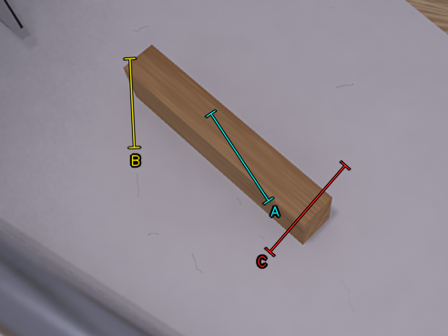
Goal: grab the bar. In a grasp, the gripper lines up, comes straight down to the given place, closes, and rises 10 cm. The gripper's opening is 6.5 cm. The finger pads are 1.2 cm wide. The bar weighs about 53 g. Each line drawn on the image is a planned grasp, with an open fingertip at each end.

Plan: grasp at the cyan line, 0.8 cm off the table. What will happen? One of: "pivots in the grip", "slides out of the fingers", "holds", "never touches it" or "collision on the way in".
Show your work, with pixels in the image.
Open fingertips: [210, 113] and [268, 200]
Way in: a finger hits the bar at [207, 91].
Answer: collision on the way in
